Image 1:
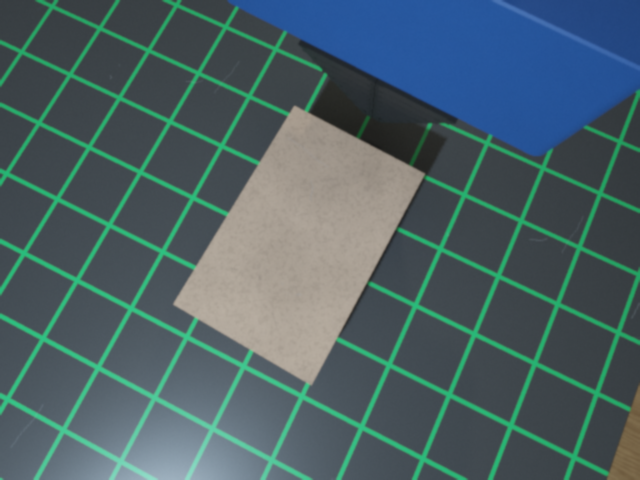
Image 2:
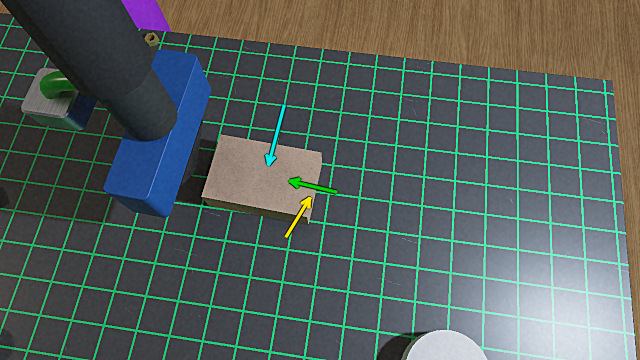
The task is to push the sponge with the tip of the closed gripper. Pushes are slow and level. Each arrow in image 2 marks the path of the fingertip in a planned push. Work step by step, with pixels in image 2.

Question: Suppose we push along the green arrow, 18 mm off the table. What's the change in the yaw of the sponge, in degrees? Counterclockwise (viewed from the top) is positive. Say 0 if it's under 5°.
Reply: Center of mass: (264, 179)
Path: (336, 192) to (290, 181)
Looking along the push, its line passes 3 mm right of the center of mass.
That leaves almost no lever to turn it.
Answer: 0
